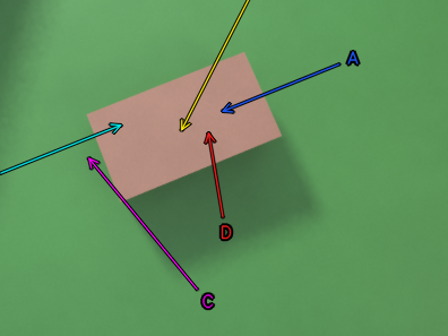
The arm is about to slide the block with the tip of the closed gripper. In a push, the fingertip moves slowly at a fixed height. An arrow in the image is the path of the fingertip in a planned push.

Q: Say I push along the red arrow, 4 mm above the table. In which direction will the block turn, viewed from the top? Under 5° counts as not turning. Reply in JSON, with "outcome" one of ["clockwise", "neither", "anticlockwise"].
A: {"outcome": "anticlockwise"}
